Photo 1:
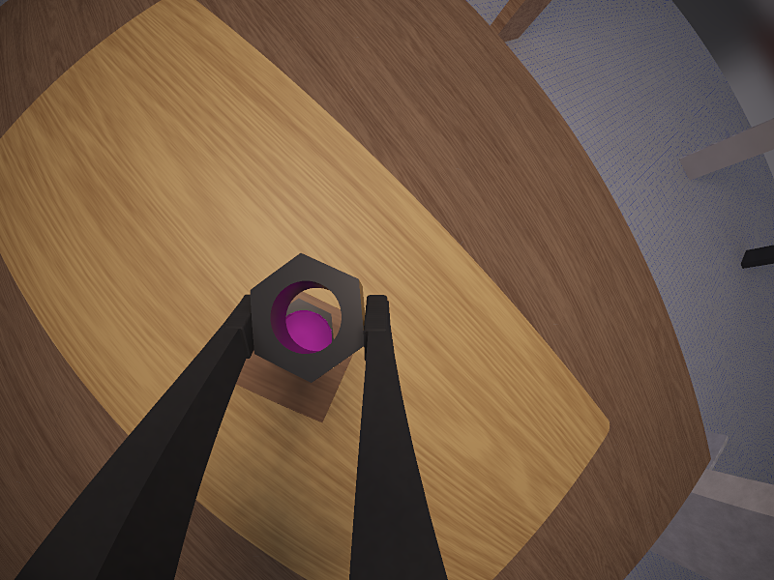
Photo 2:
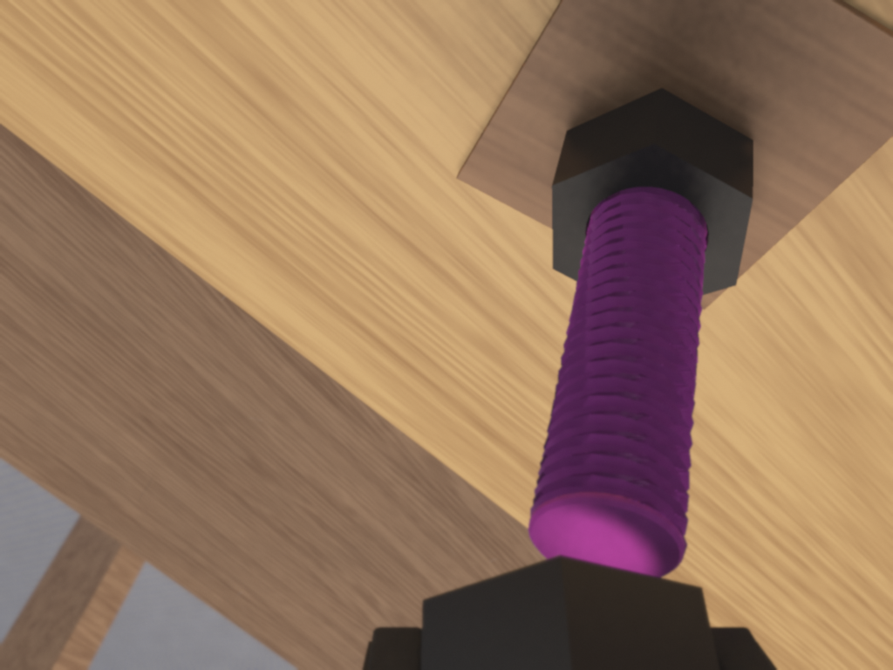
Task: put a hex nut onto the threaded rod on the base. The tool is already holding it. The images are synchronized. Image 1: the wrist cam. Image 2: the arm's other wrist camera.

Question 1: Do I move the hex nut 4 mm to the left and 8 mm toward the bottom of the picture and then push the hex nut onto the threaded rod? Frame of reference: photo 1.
Not yet. Swing the hex nut's rear end 14° to the right, pivoting on its leading end. Then make that move, and guide it straight on.
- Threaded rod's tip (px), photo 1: [304, 338]
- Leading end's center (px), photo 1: [316, 319]
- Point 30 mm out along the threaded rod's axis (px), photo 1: [307, 340]
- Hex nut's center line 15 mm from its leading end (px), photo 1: [308, 317]
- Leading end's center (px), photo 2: [560, 625]
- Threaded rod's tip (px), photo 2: [604, 545]
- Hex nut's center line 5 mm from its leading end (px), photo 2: [563, 659]
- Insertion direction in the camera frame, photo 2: [0.24, -0.71, 0.66]
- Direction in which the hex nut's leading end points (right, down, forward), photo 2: [0.00, -0.74, 0.67]
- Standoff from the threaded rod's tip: 10 mm
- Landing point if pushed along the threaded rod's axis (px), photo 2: [570, 565]
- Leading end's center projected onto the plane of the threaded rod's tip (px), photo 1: [314, 319]
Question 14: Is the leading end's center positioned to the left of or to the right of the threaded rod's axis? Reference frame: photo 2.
Left
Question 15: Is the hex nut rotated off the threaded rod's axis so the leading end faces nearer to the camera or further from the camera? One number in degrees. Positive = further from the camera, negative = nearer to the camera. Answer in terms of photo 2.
-1
